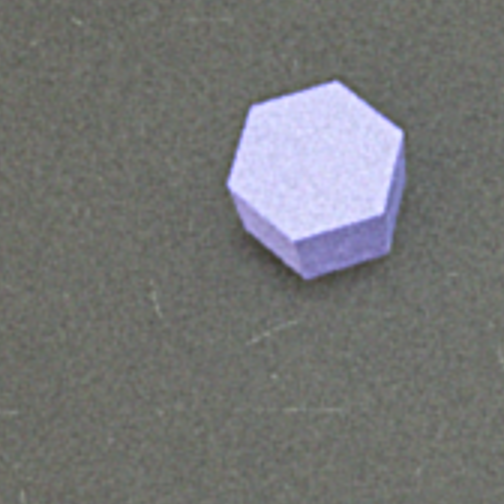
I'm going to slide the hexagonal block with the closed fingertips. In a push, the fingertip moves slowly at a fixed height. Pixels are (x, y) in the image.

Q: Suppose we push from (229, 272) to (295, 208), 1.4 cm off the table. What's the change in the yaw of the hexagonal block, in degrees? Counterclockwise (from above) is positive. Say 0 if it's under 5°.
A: 0
